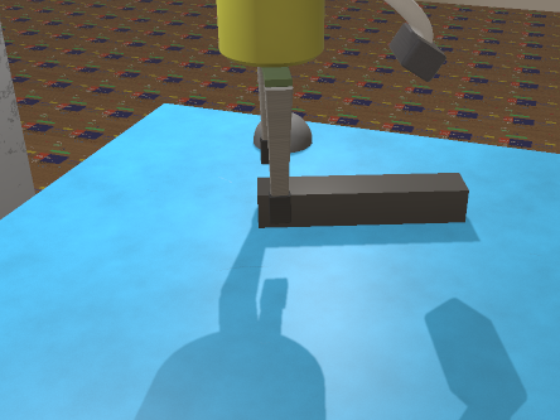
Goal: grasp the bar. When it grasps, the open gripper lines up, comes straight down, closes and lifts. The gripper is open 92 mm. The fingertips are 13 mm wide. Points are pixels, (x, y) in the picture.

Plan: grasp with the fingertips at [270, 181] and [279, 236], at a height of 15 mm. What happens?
It's held firmly, and lifts cleanly.
